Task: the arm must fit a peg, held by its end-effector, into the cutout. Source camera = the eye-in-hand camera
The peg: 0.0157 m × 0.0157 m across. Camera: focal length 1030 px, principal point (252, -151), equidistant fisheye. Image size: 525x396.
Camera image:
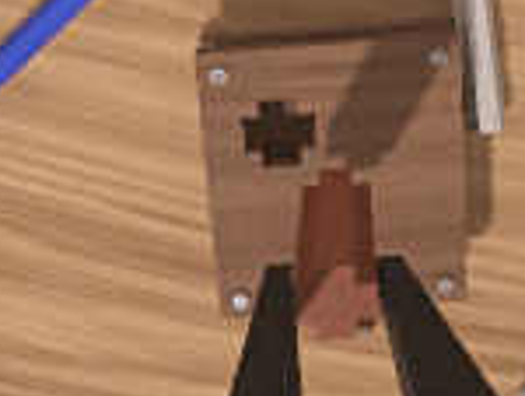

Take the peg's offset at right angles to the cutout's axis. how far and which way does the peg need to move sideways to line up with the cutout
12.9 mm left

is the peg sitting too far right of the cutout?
yes

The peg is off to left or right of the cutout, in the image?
Right

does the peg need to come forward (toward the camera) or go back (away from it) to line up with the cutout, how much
forward, 12.9 mm

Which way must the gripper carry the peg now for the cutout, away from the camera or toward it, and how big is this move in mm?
Toward the camera, 12.9 mm.

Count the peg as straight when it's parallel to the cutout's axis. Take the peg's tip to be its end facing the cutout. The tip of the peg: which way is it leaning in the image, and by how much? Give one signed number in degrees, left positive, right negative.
-3°

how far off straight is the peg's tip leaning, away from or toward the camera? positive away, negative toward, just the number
+2°

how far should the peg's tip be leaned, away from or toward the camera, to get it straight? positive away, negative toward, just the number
-2°
